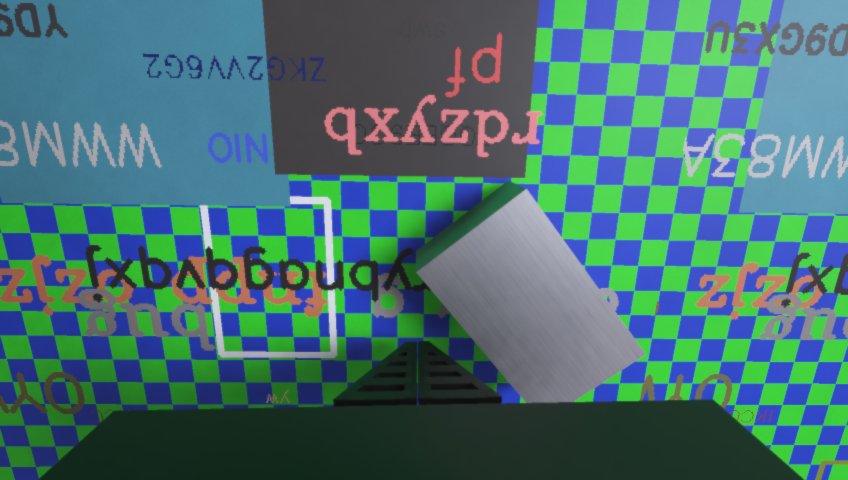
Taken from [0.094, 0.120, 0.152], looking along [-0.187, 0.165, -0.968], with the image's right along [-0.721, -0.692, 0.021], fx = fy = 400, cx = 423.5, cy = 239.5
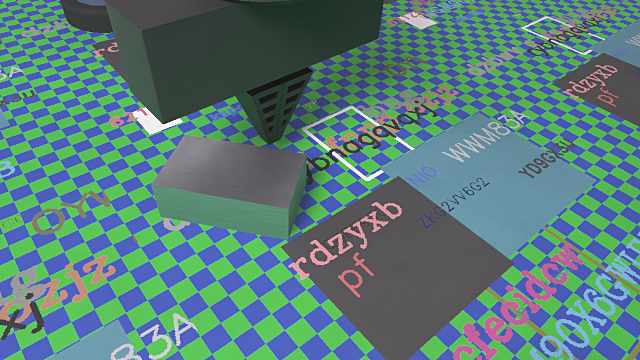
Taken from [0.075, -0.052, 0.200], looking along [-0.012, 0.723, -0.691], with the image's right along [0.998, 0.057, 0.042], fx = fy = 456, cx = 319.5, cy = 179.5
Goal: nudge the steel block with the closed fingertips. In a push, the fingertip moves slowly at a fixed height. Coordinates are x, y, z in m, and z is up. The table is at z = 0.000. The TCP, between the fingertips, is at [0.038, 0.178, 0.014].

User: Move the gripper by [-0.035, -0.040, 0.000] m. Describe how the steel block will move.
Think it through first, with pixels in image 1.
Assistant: The push goes from [417, 352] to [555, 340].
In image 1, it goes mostly right.
The center of mass is at [525, 300].
The push's line passes below the center of mass.
Pushing right, below the center of mass, turns it counterclockwise.
Answer: It slides, and turns counterclockwise by about 35° (seen from above).
